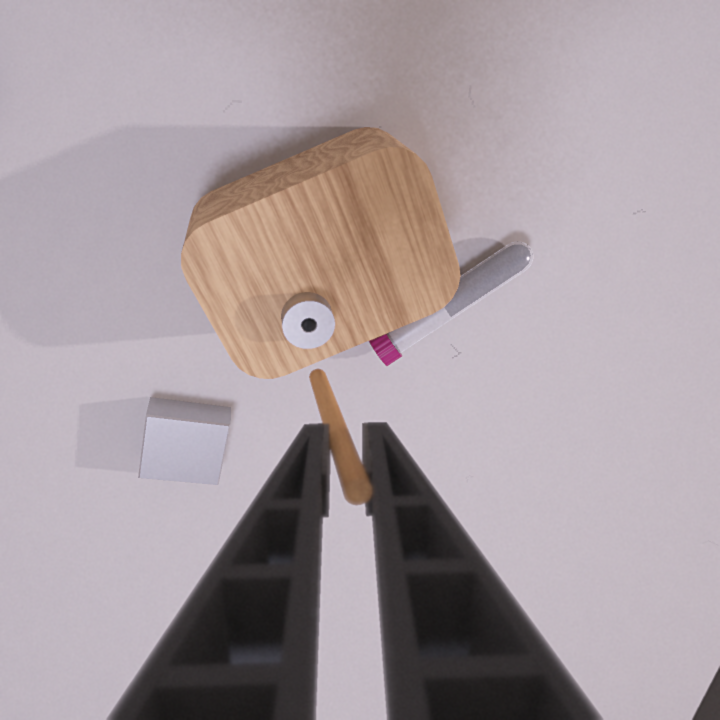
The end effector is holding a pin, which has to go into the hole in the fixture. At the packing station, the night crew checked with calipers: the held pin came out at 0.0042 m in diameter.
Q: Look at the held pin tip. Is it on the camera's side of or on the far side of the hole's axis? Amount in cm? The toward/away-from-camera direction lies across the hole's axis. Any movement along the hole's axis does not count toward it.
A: camera's side, 0.2 cm
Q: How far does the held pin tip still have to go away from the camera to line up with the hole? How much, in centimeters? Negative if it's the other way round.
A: 0.2
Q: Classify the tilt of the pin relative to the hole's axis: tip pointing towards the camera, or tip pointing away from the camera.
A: away
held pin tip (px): (317, 376)
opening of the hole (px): (308, 325)
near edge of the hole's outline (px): (307, 318)
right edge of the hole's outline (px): (316, 323)
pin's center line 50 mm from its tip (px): (346, 458)
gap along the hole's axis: 3.3 cm
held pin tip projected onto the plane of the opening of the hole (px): (305, 319)
